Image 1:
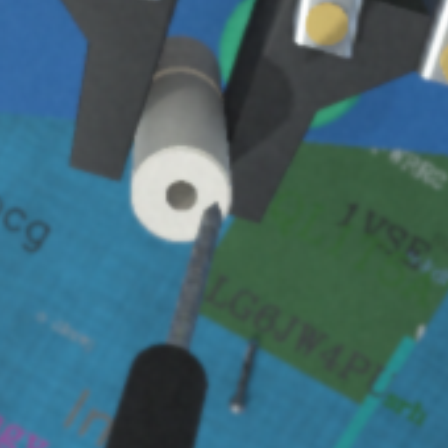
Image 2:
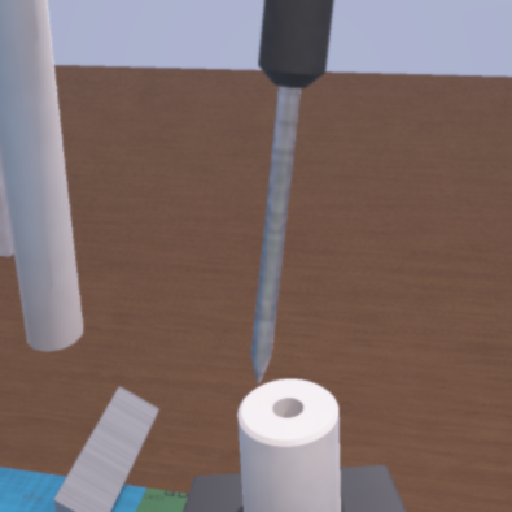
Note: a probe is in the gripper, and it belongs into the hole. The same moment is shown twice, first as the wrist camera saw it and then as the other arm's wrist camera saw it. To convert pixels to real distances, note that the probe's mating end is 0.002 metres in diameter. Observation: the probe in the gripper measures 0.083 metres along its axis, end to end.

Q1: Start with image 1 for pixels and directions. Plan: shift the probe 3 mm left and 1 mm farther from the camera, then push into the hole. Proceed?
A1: Not yet. Swing the probe's rear end 9 deg right, pivoting on its leading end. Then make that move, and slide it straight in.

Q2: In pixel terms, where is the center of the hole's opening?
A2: (181, 195)

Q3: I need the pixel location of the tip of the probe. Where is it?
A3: (216, 202)

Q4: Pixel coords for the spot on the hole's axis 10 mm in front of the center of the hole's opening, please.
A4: (182, 242)

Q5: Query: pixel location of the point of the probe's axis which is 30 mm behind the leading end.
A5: (169, 375)

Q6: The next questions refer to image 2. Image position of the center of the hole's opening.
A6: (288, 407)

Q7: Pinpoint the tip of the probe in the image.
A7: (258, 382)

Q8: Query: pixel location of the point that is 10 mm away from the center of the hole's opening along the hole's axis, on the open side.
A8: (284, 318)

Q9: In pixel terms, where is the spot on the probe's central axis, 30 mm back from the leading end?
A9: (291, 76)

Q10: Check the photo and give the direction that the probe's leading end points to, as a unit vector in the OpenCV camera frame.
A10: [-0.11, 0.98, 0.16]

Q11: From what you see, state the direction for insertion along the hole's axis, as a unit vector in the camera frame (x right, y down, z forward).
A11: [0.03, 0.98, 0.22]

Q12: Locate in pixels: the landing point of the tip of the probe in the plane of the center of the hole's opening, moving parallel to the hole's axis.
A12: (260, 425)

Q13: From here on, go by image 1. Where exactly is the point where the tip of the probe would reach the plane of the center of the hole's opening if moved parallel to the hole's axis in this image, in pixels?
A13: (214, 181)

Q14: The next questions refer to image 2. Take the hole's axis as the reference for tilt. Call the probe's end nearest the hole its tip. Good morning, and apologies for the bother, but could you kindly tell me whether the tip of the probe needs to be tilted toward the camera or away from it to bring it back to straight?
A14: Away
